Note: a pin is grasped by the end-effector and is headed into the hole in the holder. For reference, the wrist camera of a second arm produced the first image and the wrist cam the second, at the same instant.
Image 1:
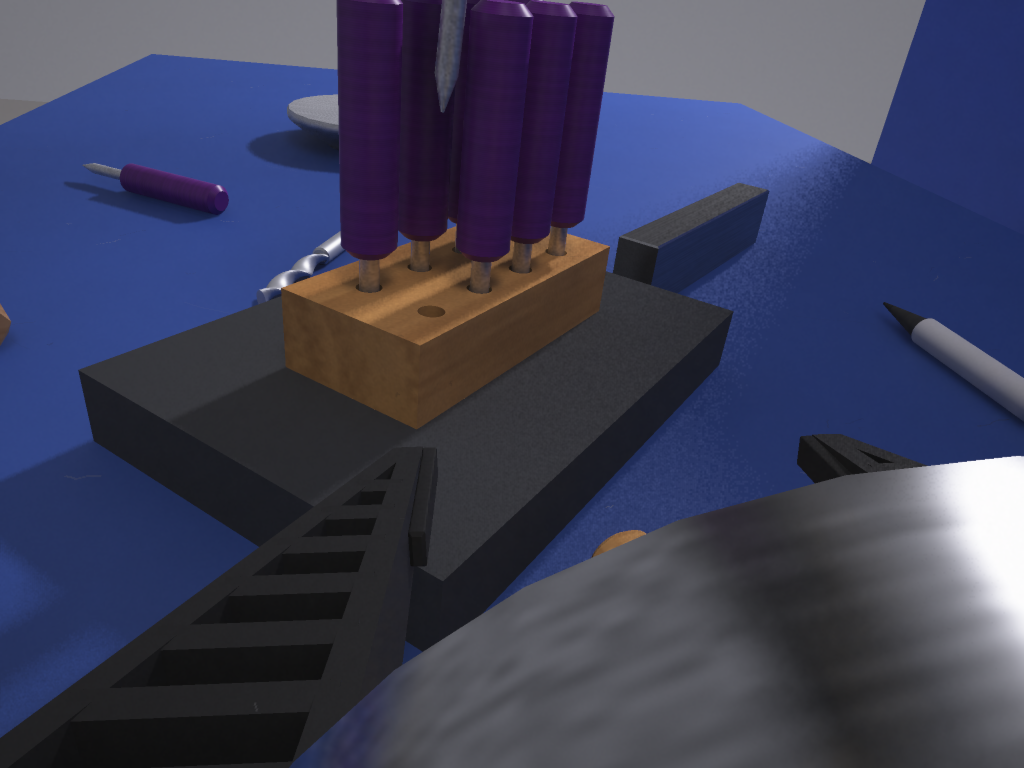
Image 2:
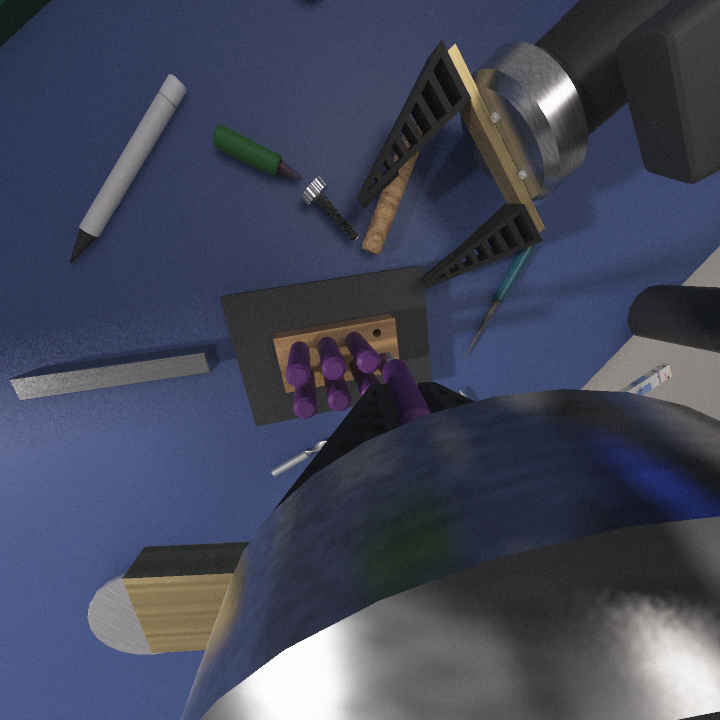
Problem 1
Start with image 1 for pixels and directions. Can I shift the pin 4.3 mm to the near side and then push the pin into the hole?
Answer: No. Swing the pin's tail end 4° left and 8° to the near side, pivoting on its tip. Then make that move, and push it straight in.
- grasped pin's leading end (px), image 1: x=442, y=112
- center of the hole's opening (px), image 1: x=431, y=311
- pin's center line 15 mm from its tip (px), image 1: x=451, y=26
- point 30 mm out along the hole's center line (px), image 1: x=438, y=170
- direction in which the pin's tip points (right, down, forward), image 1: [-0.15, 0.92, 0.37]
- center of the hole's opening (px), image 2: x=377, y=333
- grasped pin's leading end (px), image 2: x=387, y=352
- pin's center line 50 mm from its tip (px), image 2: x=402, y=390
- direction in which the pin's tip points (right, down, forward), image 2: [-0.04, -0.34, 0.94]
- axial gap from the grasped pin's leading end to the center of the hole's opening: 40.0 mm
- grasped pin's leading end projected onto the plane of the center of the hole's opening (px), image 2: x=372, y=337
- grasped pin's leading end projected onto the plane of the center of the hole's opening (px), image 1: x=432, y=303
